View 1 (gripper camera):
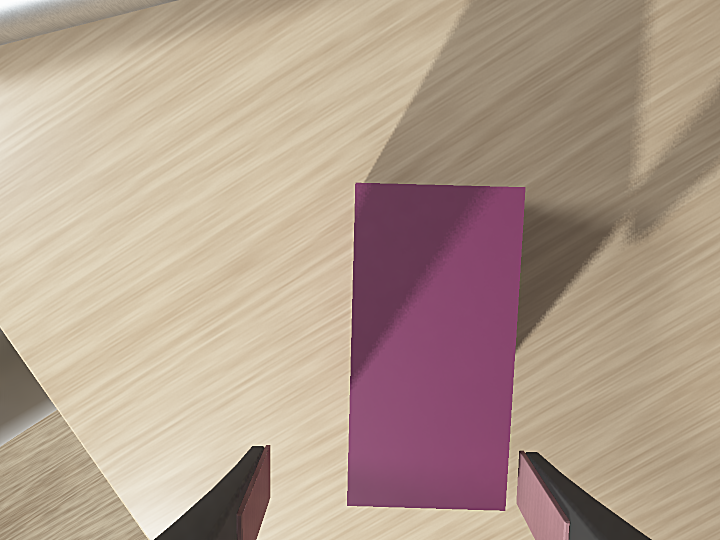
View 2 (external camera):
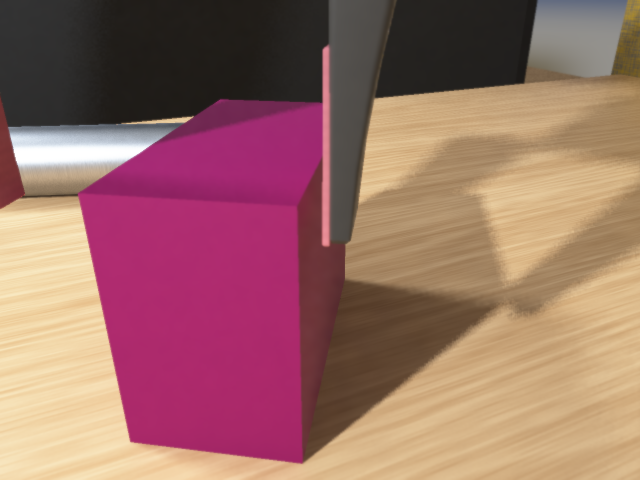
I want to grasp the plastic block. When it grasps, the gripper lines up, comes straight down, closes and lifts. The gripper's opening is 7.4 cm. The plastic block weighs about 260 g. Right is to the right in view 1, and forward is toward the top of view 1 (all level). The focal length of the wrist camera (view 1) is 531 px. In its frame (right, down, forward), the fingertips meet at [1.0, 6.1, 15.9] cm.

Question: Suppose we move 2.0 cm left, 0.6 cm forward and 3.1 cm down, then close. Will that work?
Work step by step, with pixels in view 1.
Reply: Open fingertips: [229, 411] and [436, 416]
Their height above the table: 3.1 cm
Way in: a finger hits the plastic block at [454, 495].
Answer: No.

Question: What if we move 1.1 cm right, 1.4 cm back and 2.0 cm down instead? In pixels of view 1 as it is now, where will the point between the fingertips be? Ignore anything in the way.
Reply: [423, 484]

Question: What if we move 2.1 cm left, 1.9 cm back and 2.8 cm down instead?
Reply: [331, 485]
